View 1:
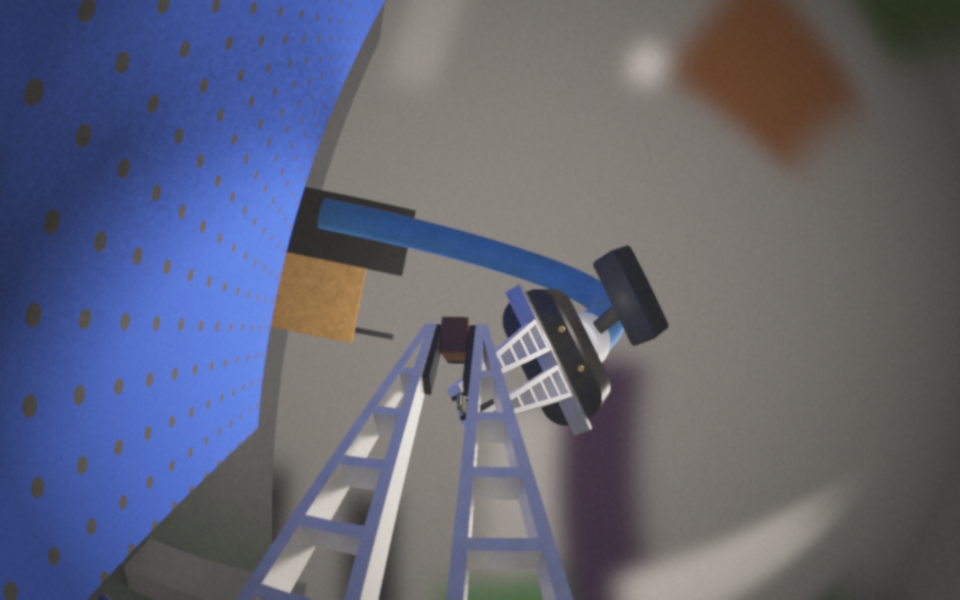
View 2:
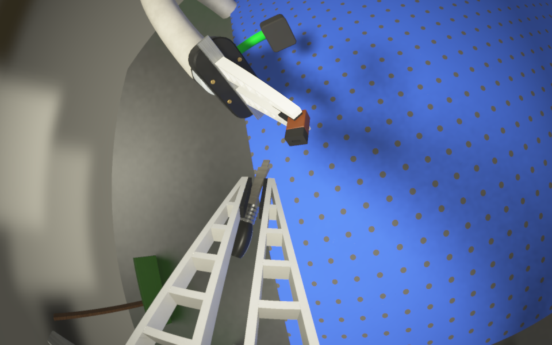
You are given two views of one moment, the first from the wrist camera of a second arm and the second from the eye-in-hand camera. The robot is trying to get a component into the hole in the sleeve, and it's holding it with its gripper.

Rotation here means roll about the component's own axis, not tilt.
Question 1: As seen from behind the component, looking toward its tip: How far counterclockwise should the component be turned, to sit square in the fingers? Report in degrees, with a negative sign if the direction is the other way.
-26

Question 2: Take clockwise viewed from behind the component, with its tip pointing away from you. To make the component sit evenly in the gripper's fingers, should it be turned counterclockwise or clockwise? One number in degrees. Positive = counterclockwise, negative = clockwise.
-26
